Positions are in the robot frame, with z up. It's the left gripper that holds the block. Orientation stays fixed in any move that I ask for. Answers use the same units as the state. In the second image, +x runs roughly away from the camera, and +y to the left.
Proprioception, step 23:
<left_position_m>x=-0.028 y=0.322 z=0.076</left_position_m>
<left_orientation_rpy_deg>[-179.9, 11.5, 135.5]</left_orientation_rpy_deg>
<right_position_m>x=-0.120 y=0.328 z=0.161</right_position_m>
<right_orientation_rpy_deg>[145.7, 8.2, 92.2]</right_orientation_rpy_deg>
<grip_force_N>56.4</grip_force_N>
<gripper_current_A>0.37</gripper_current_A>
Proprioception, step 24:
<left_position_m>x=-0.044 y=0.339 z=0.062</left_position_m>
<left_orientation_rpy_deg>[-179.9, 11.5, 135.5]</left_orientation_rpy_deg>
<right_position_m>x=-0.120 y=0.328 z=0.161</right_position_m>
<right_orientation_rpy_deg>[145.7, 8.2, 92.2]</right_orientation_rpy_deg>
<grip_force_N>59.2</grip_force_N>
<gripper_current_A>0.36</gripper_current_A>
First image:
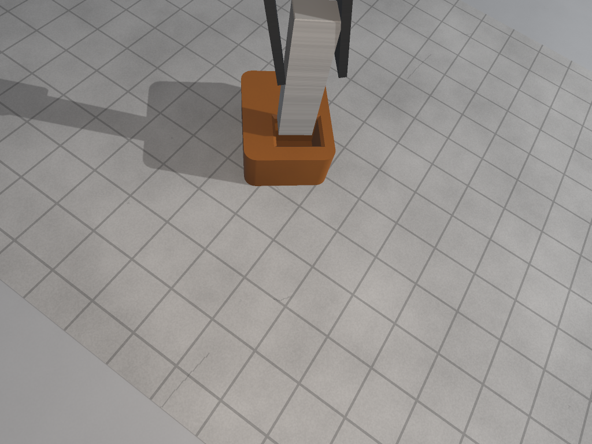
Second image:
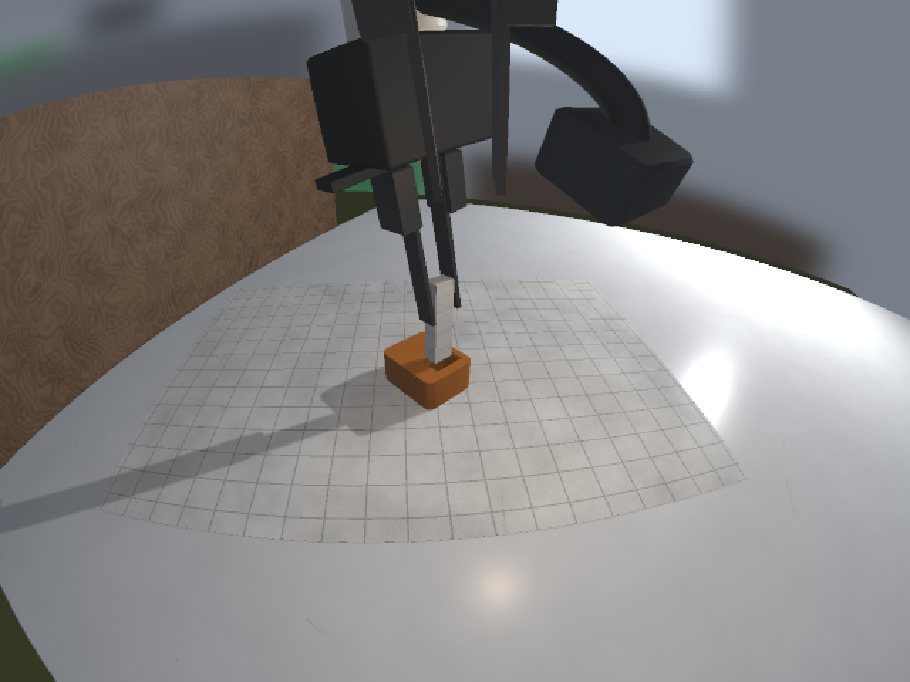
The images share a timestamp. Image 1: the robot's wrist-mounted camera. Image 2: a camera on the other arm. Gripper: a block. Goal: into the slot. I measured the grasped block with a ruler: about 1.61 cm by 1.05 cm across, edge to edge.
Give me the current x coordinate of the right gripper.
-0.120 m
